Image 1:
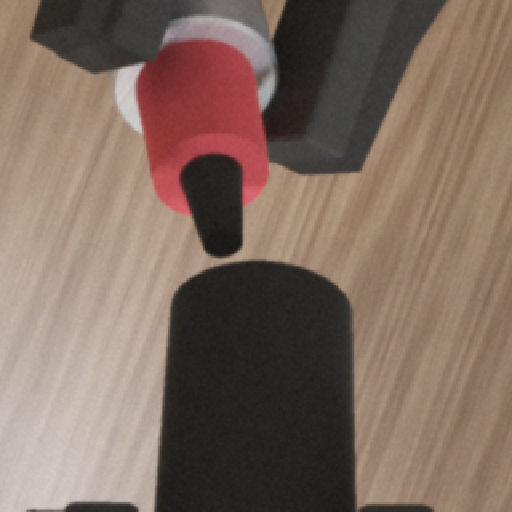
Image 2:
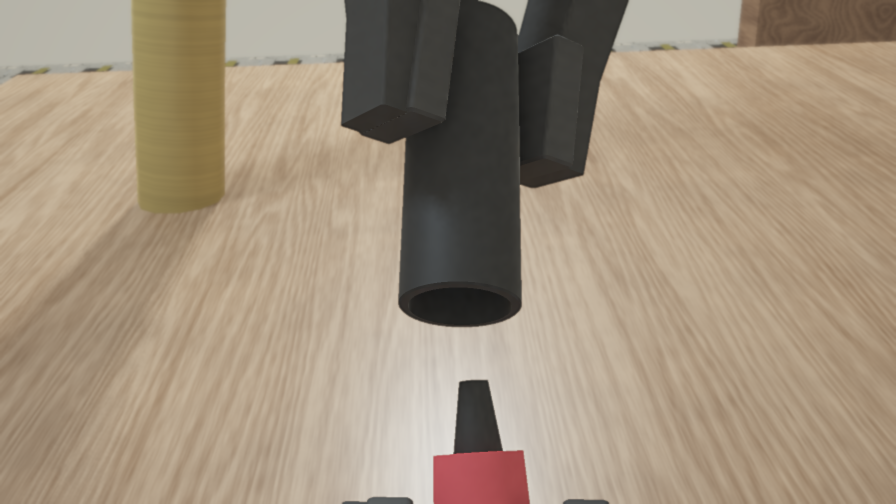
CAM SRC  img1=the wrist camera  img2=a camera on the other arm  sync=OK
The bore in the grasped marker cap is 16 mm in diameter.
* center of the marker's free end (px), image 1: [223, 244]
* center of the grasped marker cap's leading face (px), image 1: [260, 311]
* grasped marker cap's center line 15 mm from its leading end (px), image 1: [257, 440]
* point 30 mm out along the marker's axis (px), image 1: [263, 473]
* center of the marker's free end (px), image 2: [473, 380]
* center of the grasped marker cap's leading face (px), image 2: [459, 307]
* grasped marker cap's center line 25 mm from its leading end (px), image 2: [462, 166]
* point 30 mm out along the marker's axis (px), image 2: [461, 194]
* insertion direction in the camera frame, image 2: [0.06, 0.97, -0.23]
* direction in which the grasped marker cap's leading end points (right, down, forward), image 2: [-0.02, 0.91, -0.42]
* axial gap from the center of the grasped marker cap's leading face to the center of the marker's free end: 11 mm
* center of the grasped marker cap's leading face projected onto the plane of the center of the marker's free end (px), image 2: [464, 379]
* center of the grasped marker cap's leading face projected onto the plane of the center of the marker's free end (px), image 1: [246, 234]
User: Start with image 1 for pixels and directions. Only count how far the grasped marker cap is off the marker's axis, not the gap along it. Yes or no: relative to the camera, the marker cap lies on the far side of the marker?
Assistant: No
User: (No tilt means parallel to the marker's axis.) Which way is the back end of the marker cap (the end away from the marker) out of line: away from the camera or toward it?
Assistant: Away from the camera
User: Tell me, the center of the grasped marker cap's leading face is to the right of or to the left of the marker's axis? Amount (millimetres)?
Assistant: right, 3 mm
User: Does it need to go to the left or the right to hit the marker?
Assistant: left
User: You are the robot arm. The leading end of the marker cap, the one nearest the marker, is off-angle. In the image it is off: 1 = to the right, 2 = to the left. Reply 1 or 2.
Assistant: 1
